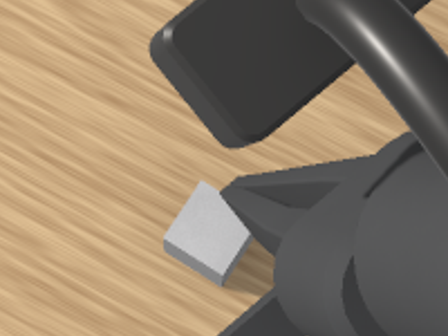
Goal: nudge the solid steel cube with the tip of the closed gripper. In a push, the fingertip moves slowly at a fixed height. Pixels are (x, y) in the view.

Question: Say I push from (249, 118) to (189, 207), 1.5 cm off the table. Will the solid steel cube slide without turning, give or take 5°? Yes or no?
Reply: No
